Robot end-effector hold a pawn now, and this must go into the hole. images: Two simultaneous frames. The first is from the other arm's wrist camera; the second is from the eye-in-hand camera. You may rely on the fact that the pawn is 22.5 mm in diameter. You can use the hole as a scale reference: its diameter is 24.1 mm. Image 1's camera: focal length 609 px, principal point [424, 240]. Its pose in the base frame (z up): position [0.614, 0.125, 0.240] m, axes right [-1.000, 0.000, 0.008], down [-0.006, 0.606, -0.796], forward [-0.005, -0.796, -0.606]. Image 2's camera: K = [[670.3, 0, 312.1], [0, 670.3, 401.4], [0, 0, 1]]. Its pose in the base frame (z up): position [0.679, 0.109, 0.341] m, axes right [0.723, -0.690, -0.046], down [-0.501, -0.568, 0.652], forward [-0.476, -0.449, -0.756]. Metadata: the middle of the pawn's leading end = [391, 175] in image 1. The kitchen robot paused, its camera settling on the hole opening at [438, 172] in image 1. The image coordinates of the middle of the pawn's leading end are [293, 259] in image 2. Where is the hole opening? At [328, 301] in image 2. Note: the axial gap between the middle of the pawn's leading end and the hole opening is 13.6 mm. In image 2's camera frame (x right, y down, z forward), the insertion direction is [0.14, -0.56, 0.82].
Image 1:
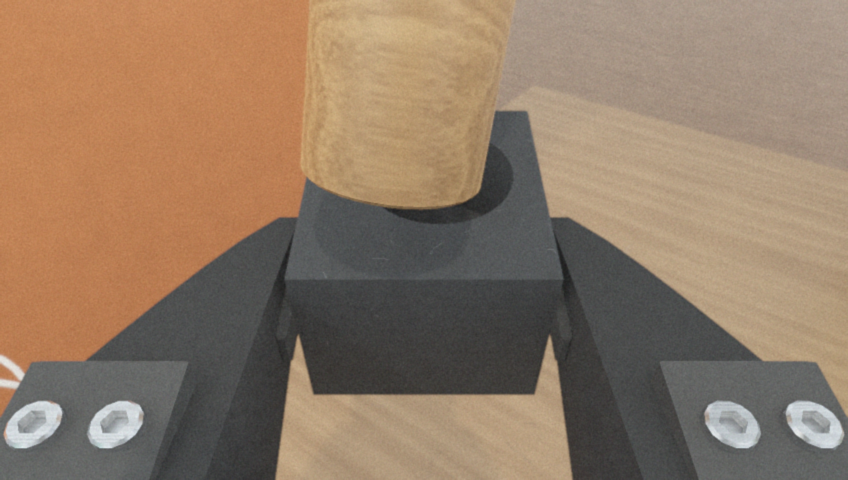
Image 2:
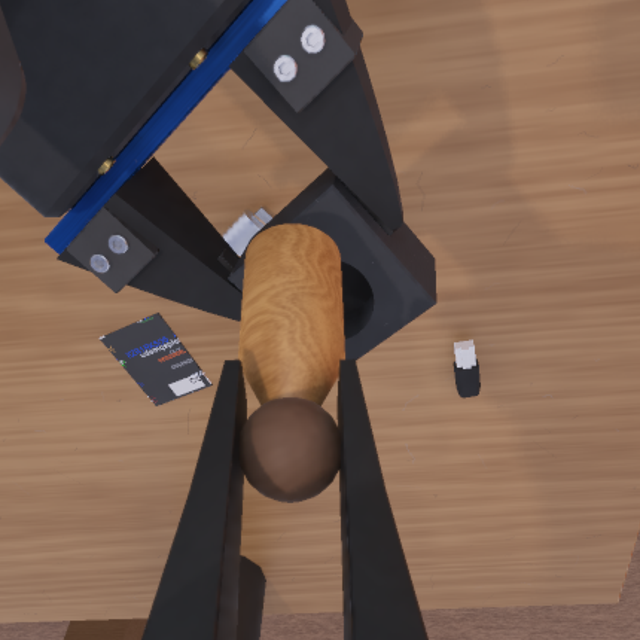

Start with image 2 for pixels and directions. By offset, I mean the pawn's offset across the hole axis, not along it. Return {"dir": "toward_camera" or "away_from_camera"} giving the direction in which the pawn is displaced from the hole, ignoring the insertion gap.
{"dir": "toward_camera"}

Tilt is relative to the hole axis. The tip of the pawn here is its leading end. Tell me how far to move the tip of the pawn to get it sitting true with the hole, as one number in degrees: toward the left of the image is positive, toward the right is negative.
-13°

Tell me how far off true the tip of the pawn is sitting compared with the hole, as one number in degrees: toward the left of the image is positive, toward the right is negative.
13°

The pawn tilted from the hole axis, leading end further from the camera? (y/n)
no

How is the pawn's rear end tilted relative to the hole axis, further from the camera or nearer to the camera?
further
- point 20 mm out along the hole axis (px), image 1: [440, 59]
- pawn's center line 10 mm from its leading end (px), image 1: [401, 95]
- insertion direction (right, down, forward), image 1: [0.00, 0.70, 0.71]
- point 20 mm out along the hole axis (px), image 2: [319, 338]
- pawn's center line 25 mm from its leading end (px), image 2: [292, 340]
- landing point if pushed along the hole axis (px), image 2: [301, 239]
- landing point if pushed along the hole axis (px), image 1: [395, 250]
